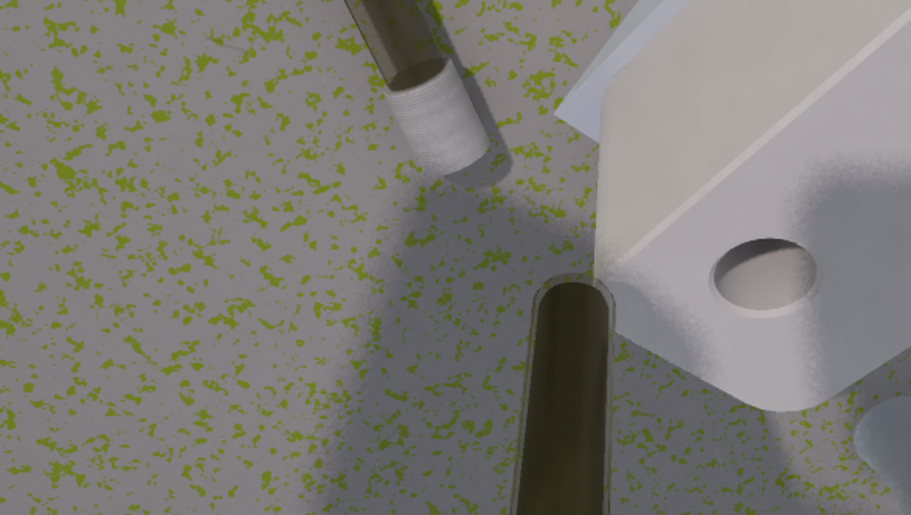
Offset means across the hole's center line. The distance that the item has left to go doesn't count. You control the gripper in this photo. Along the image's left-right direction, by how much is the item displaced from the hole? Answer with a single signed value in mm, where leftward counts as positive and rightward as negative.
+21.2 mm
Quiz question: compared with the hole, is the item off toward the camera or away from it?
Toward it
